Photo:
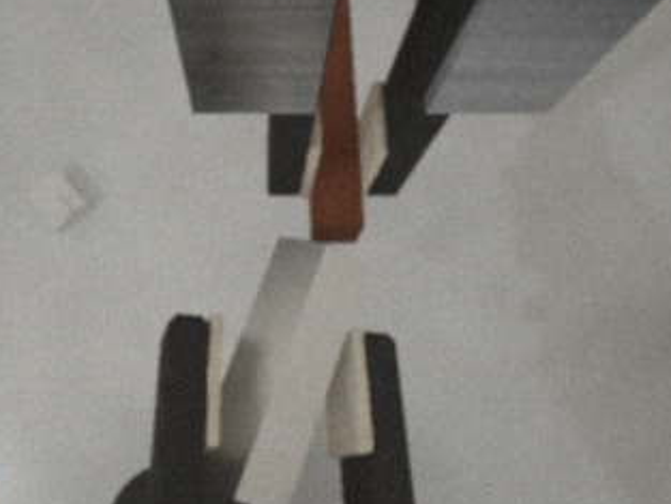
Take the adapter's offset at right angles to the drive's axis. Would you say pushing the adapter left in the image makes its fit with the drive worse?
Yes
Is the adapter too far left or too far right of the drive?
left
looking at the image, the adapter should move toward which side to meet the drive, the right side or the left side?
the right side
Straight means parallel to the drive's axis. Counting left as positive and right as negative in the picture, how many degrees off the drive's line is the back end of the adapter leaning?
21°
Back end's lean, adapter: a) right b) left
b
